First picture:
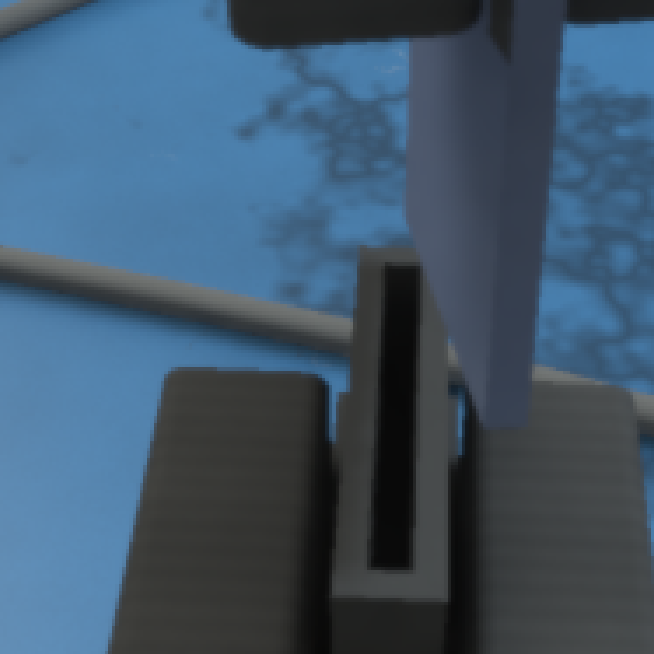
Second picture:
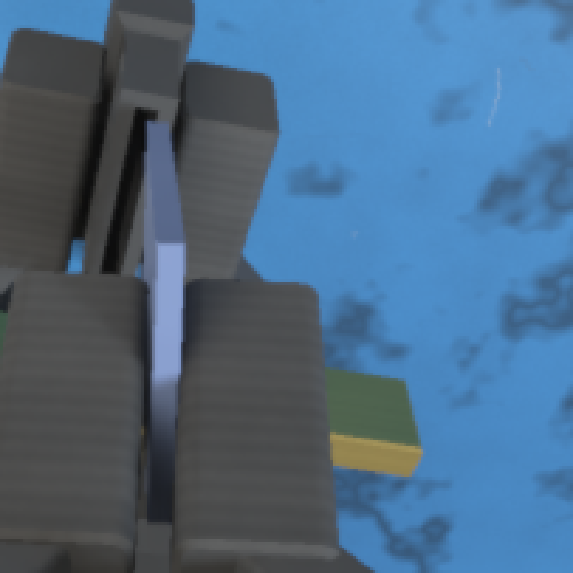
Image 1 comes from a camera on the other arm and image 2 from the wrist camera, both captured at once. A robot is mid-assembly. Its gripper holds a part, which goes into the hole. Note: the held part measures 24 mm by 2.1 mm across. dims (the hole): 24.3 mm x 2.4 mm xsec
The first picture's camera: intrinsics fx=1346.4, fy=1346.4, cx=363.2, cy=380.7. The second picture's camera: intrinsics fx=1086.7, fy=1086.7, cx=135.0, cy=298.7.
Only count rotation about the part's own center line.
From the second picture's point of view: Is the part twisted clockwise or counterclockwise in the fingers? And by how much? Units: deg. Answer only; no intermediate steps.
0.6 degrees counterclockwise
